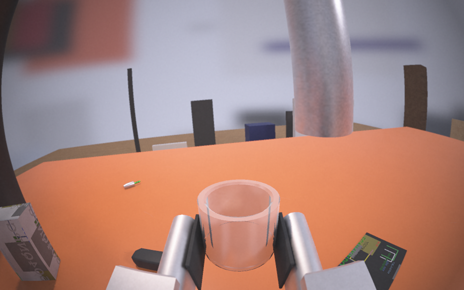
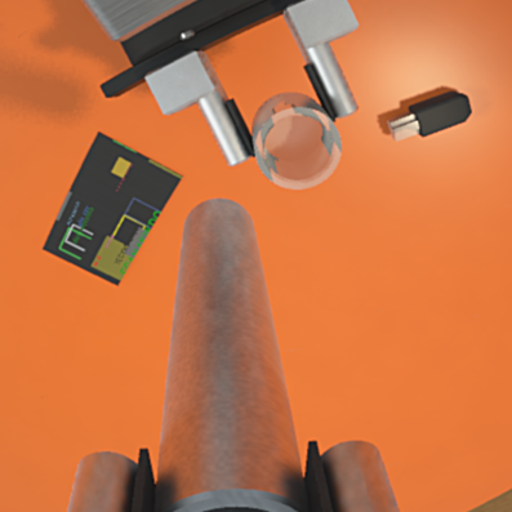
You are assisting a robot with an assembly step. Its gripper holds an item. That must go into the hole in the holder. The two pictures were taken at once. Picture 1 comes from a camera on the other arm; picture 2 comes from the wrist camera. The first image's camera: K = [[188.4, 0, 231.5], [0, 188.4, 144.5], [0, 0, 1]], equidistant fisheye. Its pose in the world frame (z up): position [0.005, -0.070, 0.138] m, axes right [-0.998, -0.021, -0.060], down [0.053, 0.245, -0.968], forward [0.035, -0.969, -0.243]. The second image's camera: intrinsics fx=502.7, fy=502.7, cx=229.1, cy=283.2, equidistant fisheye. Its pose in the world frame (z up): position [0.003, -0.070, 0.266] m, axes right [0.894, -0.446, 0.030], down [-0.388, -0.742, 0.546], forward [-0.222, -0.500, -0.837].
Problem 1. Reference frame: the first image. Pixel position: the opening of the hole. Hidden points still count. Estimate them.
(238, 196)
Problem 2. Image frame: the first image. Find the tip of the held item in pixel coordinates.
(323, 129)
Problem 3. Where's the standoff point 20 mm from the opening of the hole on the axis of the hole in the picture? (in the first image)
(237, 142)
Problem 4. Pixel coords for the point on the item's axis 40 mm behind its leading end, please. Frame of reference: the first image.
(317, 22)
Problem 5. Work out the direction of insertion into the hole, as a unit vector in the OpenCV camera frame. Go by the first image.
[0.03, 0.97, 0.24]
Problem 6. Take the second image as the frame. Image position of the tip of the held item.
(218, 231)
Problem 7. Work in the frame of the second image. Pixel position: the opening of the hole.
(298, 149)
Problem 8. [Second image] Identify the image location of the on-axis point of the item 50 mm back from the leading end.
(222, 319)
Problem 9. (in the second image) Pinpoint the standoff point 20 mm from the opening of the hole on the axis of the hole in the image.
(307, 170)
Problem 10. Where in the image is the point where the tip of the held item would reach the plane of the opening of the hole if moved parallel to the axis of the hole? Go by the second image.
(219, 201)
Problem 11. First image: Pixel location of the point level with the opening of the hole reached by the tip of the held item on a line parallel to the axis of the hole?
(318, 184)
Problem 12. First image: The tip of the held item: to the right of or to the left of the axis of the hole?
right
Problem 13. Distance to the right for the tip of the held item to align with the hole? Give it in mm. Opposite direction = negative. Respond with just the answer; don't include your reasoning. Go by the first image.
-30.4
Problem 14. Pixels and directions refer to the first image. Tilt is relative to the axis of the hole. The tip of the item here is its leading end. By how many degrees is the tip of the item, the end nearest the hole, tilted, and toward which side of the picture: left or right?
3° to the right
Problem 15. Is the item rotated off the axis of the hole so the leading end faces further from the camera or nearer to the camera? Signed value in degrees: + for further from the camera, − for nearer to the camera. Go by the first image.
5
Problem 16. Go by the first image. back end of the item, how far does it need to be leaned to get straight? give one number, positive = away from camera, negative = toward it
+5°
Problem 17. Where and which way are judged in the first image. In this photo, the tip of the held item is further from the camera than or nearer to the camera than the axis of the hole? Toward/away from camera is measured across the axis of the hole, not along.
further
